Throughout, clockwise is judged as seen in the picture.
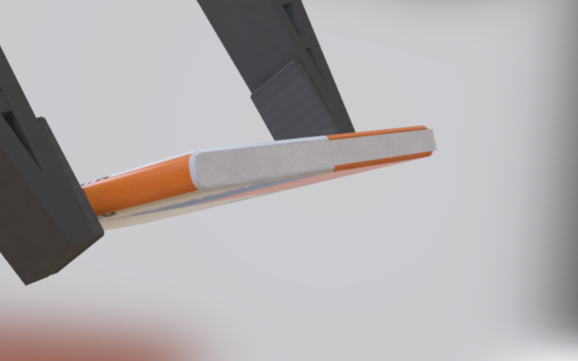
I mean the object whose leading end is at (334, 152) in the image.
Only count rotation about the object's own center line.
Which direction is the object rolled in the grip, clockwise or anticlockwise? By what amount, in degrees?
Clockwise, 8°

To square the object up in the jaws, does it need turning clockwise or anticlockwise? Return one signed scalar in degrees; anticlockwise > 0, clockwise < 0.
+8
